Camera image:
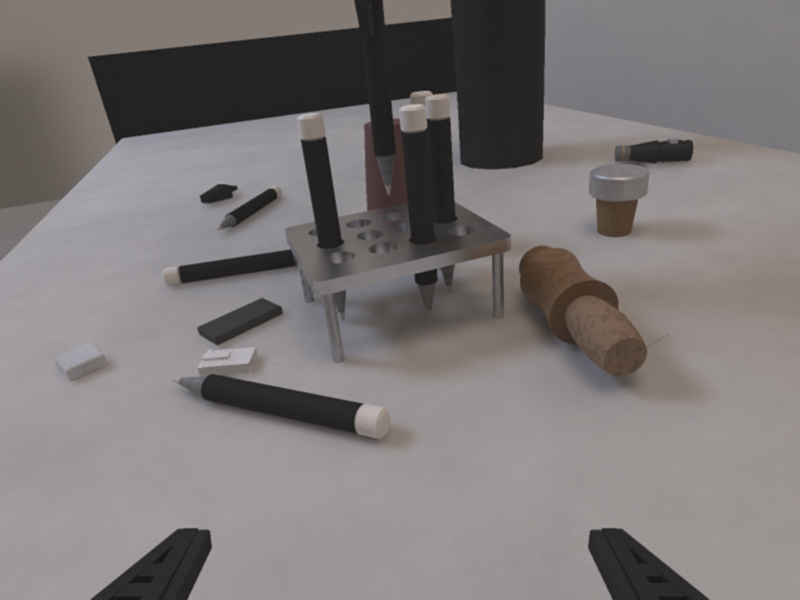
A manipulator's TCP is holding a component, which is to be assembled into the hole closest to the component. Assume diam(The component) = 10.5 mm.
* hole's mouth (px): [394, 216]
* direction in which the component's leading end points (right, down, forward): [0.08, 0.90, 0.42]
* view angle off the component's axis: 75.9°
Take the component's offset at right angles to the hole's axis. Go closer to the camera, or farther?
Closer.
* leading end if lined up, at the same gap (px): [392, 196]
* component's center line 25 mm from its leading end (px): [384, 143]
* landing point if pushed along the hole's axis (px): [391, 214]
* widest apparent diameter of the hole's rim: 25 px
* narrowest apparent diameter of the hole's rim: 8 px
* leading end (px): [389, 194]
